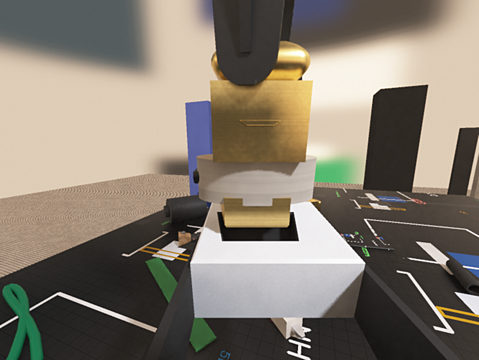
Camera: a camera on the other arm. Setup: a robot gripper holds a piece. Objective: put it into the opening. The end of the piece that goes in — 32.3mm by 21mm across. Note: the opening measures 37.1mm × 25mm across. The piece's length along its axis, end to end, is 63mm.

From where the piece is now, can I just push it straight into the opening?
Yes. It's lined up and straight, so guide it straight in.
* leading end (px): [254, 216]
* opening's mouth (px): [257, 224]
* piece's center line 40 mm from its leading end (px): [257, 119]
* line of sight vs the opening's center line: 62 degrees
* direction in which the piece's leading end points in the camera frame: [0.00, 0.96, 0.29]
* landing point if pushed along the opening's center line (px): [254, 224]
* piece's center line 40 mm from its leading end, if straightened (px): [257, 119]
